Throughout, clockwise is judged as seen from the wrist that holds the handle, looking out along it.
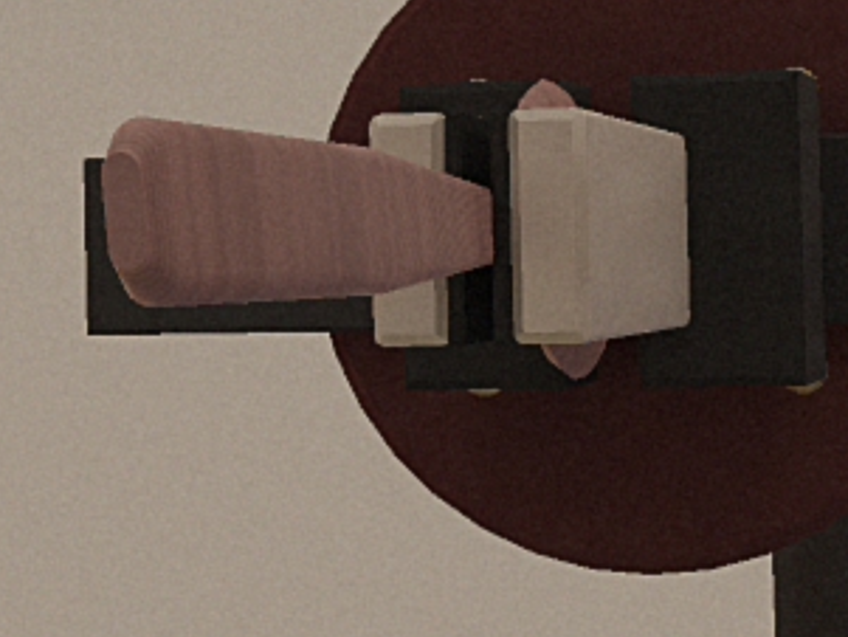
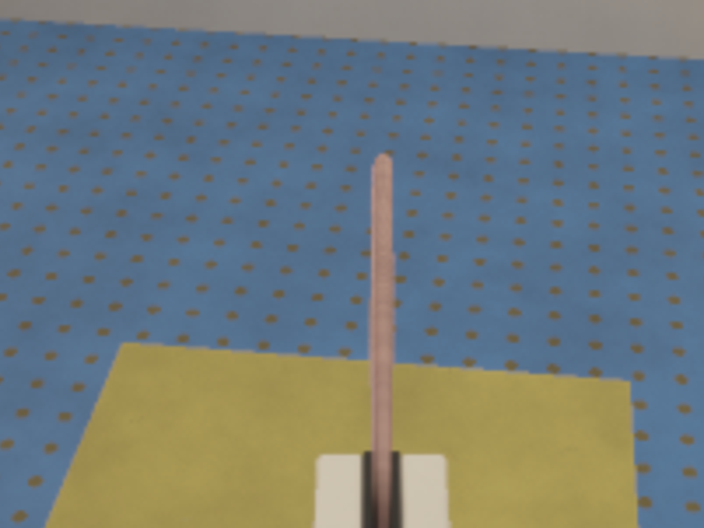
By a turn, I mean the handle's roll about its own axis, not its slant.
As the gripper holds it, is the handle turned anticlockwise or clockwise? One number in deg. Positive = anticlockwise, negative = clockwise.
-4.7

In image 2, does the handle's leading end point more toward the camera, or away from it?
Away

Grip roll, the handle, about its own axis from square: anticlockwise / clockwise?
Clockwise
